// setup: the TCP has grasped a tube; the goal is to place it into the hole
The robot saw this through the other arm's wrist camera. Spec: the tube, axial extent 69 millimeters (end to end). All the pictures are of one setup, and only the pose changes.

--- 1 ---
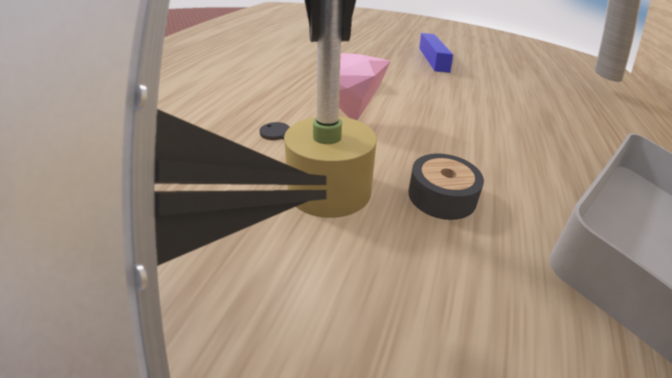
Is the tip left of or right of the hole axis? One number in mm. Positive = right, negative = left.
0.0

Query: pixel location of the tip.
(327, 118)

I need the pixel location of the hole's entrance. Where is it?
(327, 121)

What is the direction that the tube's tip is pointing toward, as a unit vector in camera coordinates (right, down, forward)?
[-0.04, 0.80, 0.60]

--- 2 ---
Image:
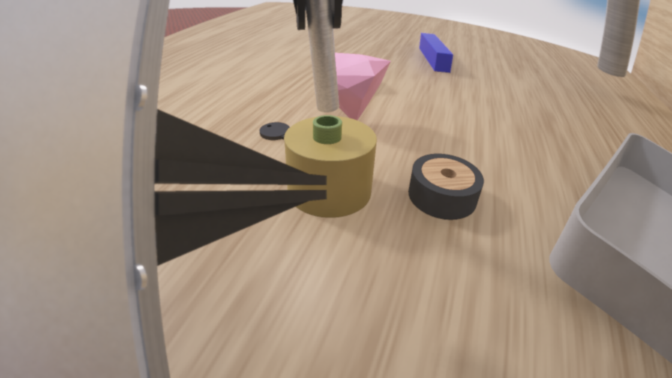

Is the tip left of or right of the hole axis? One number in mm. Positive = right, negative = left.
0.1

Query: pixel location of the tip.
(328, 106)

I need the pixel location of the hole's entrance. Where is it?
(327, 121)

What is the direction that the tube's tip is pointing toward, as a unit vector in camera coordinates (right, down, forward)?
[0.06, 0.74, 0.67]

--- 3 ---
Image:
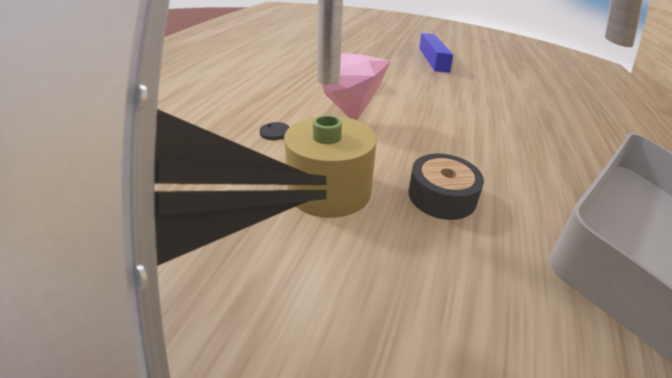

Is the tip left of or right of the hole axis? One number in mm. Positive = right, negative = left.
0.1

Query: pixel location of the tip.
(328, 80)

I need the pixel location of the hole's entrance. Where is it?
(327, 121)

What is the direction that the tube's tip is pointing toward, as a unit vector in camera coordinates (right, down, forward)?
[-0.04, 0.80, 0.60]

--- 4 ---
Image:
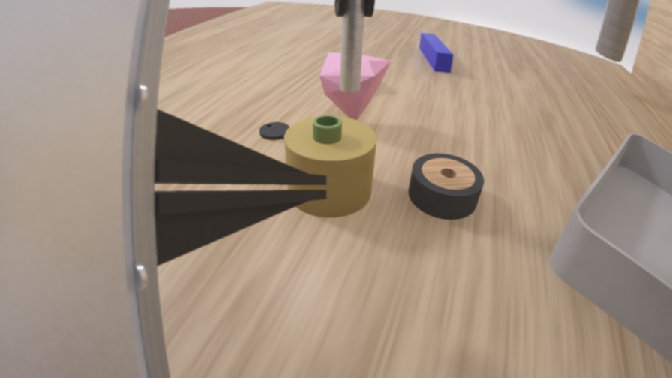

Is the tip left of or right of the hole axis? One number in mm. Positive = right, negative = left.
12.3

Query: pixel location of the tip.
(349, 88)

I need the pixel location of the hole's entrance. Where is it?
(327, 121)

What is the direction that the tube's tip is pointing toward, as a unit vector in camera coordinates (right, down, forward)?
[-0.04, 0.80, 0.60]

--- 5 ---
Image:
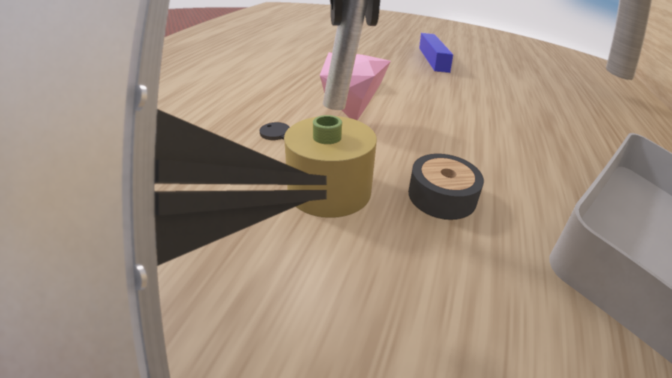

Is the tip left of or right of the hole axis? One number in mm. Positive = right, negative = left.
3.3

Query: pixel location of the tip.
(333, 105)

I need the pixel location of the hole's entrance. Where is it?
(327, 121)

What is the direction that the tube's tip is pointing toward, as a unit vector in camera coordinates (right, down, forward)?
[-0.19, 0.80, 0.57]

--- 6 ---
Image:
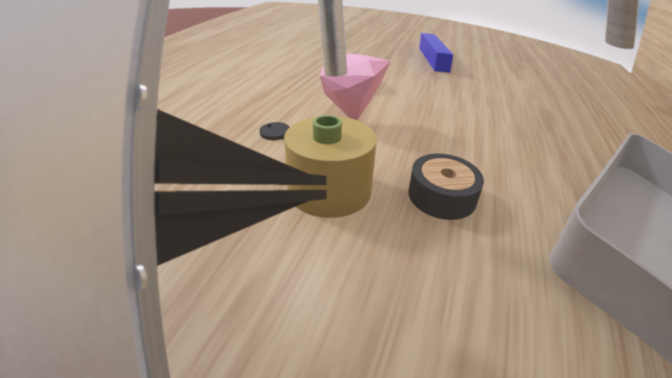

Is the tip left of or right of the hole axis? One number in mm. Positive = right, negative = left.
3.9

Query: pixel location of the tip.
(335, 73)

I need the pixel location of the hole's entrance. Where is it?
(327, 121)

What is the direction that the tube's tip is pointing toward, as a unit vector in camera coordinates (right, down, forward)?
[0.07, 0.83, 0.55]

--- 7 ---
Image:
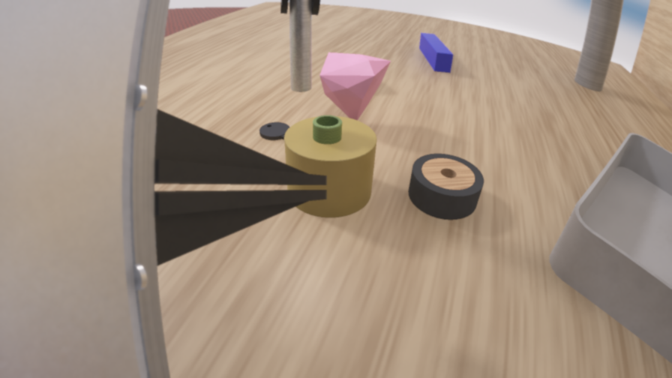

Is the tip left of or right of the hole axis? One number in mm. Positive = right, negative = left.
-15.3

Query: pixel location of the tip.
(301, 88)

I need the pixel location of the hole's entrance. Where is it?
(327, 121)

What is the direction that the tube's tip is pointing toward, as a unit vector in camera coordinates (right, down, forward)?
[-0.03, 0.80, 0.60]

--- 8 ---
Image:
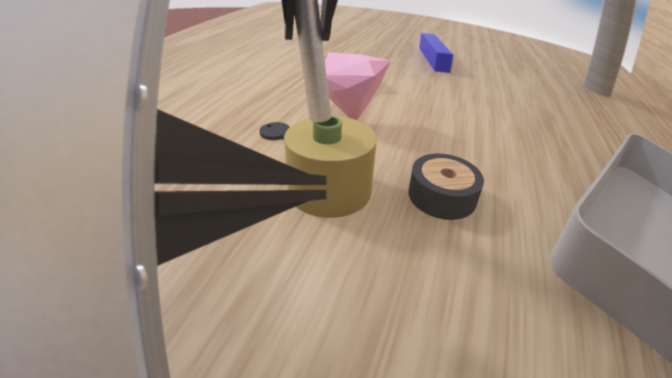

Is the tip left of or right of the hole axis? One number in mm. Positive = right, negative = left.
-4.0

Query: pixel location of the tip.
(320, 117)

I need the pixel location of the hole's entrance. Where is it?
(327, 121)

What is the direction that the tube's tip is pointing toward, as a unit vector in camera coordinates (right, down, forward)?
[0.09, 0.78, 0.62]
